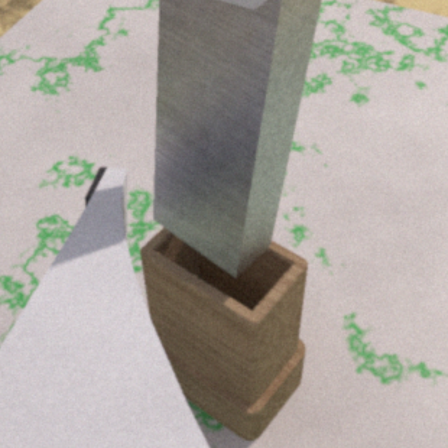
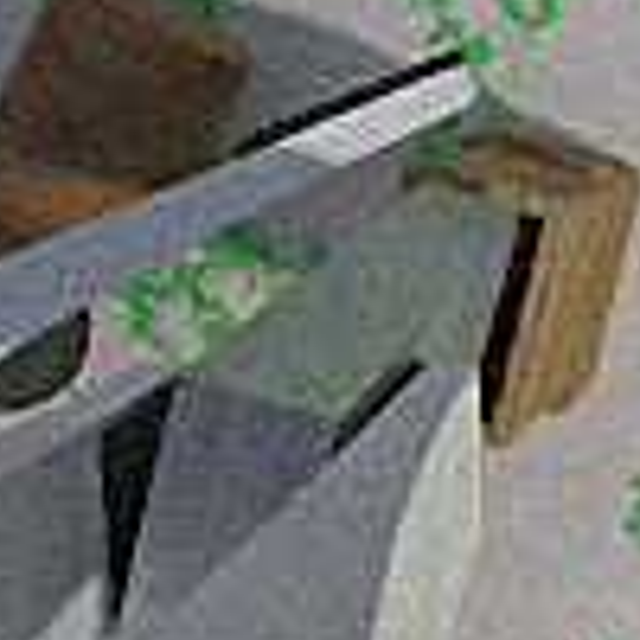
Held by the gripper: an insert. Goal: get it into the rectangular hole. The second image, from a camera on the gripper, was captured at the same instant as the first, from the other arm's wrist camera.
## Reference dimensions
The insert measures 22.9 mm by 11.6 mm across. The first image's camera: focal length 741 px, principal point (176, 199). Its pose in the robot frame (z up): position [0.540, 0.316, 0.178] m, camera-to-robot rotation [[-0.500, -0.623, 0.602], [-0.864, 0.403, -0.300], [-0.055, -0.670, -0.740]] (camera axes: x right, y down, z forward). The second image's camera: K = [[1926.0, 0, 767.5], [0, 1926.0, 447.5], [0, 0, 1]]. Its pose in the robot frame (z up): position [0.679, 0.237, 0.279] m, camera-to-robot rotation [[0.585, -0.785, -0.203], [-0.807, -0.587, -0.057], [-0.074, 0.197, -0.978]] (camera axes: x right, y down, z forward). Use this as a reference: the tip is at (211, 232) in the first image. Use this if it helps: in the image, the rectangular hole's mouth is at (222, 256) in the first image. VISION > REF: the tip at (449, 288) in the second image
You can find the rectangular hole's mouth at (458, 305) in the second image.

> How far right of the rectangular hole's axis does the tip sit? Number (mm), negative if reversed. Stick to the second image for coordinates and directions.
0.5

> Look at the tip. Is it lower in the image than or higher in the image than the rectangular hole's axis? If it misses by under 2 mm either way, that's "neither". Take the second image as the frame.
Higher

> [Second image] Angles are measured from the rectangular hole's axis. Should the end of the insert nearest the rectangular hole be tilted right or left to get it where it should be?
right

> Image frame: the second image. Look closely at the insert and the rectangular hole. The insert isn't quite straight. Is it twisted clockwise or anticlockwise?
clockwise

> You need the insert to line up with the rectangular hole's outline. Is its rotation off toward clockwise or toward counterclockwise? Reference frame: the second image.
It's off toward clockwise.

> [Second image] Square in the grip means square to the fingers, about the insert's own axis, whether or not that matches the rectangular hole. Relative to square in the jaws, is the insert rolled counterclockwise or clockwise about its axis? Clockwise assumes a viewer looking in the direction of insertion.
Clockwise

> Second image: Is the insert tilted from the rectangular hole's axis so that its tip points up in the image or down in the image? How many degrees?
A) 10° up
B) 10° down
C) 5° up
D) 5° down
C

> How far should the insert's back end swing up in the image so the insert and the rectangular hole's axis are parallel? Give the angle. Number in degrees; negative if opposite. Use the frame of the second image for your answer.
5
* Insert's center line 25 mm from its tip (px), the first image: (221, 145)
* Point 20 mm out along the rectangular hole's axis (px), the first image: (221, 193)
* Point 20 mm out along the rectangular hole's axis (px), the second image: (416, 328)
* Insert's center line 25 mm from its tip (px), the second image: (408, 334)
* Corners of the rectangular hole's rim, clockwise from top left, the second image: (424, 184), (542, 218), (491, 424), (375, 390)
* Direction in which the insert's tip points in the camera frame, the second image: [0.01, -0.28, 0.96]
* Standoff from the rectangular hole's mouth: 6.1 mm
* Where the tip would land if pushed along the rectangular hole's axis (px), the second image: (461, 282)
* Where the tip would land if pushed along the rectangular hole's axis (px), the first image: (211, 250)

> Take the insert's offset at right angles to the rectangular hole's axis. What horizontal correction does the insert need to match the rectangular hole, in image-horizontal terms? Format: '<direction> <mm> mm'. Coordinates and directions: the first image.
right 2.4 mm

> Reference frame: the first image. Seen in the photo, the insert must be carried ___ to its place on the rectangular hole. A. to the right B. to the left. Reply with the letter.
A
